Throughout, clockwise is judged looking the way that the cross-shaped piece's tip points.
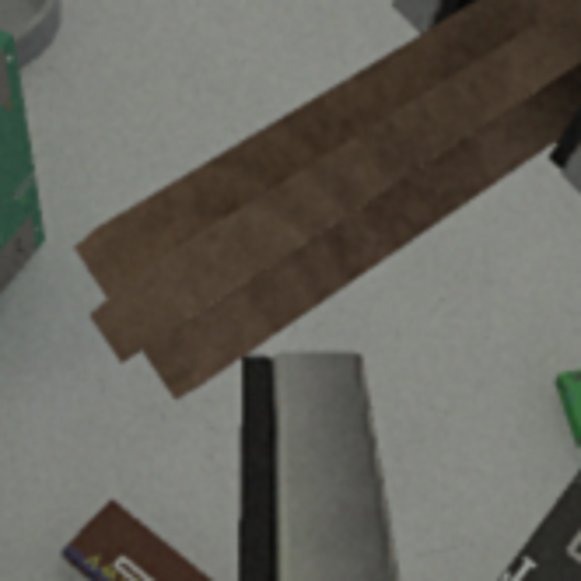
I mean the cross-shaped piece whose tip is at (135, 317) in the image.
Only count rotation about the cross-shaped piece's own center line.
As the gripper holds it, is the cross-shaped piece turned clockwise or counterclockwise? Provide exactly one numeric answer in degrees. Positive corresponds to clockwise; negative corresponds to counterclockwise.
-19
